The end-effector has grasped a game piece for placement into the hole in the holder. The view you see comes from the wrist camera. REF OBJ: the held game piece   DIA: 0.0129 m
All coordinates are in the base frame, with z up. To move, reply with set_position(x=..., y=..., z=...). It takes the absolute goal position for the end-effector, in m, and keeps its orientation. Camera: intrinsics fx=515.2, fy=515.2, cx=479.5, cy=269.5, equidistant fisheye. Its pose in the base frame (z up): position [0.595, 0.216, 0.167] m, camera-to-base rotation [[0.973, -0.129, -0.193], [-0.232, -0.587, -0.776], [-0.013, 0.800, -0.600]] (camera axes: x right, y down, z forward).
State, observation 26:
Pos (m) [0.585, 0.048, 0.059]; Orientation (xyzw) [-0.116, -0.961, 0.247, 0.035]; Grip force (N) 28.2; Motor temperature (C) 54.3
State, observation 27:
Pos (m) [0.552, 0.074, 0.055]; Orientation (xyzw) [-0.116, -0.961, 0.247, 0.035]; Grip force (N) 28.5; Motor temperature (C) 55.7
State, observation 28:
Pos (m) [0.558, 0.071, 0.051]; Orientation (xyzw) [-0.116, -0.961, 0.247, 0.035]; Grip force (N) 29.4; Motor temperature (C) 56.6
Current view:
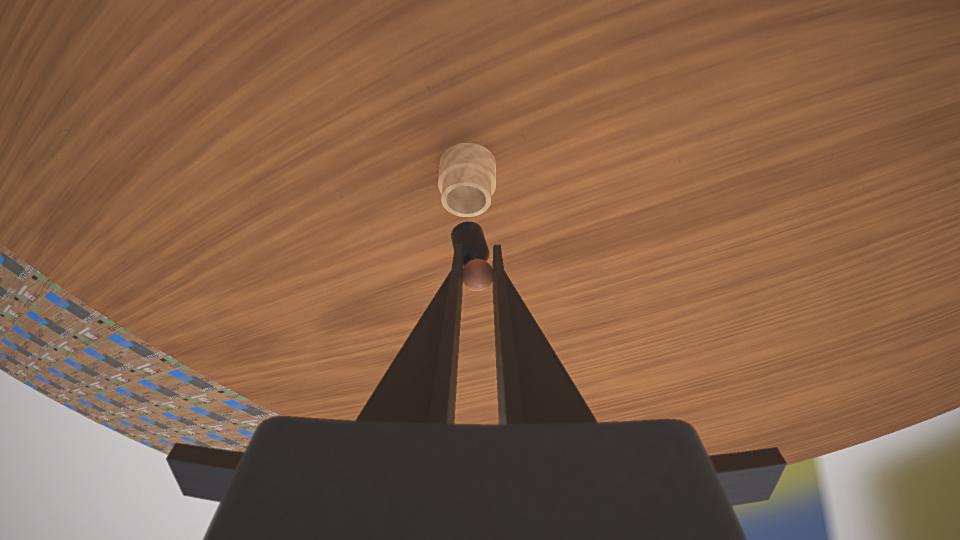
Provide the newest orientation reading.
[-0.116, -0.961, 0.247, 0.035]
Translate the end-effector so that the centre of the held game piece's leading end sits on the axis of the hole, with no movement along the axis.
set_position(x=0.559, y=0.078, z=0.051)
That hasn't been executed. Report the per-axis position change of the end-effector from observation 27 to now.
[0.006, -0.003, -0.004]
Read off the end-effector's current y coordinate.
0.071 m
